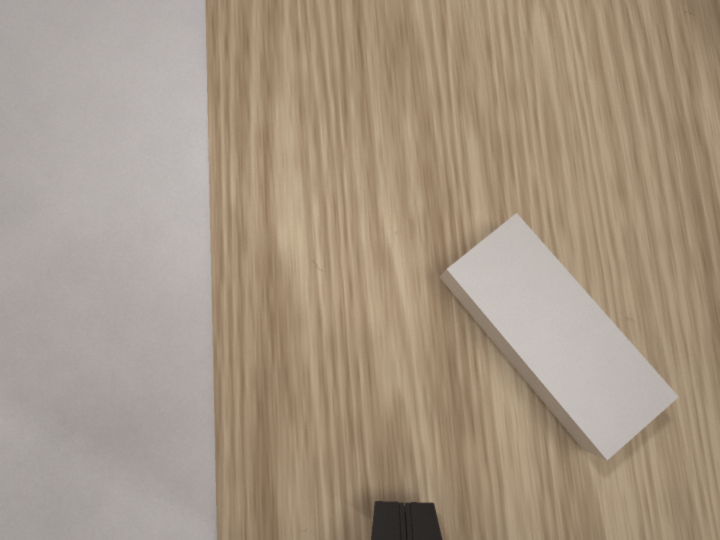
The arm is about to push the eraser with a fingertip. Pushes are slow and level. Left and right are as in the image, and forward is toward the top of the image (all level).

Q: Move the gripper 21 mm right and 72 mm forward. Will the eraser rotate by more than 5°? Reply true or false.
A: true

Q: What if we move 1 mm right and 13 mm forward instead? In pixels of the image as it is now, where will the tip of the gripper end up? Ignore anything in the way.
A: (406, 459)

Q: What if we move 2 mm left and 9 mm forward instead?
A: (392, 479)
